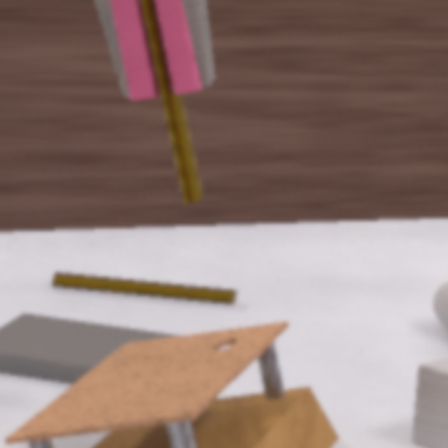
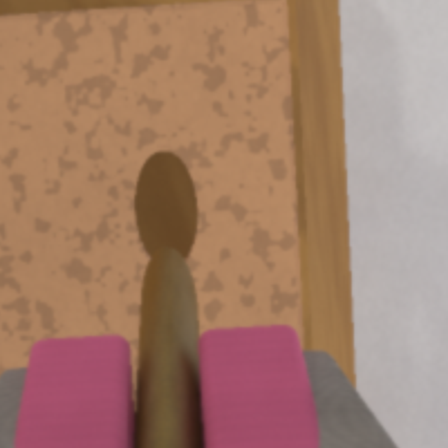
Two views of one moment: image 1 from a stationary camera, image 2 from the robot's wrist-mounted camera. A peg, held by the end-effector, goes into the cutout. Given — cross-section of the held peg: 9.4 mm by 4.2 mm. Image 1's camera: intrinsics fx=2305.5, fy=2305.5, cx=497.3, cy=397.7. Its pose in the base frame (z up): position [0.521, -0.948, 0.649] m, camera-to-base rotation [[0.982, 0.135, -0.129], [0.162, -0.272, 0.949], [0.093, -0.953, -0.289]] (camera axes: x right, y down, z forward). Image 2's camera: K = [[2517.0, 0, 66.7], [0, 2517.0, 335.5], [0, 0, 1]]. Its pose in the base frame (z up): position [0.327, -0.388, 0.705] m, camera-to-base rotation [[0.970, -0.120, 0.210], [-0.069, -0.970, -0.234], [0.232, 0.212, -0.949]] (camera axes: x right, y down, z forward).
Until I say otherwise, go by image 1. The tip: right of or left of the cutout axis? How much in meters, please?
0.0000 m
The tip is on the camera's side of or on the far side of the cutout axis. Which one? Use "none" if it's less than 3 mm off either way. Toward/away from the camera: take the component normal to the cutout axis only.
none
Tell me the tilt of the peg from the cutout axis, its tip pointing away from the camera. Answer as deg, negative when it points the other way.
0
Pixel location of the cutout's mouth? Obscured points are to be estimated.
(224, 344)
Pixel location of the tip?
(193, 199)
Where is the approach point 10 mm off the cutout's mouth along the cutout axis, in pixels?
(216, 304)
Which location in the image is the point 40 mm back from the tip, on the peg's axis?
(157, 31)
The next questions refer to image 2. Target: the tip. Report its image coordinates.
(169, 308)
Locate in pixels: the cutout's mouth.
(166, 211)
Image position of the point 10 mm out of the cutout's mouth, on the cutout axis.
(166, 233)
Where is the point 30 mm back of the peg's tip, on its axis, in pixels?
(169, 417)
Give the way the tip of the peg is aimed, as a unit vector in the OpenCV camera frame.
[0.04, -0.24, 0.97]
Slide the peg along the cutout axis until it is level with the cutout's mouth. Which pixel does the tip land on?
(168, 216)
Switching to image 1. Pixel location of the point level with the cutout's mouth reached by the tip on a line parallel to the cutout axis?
(224, 345)
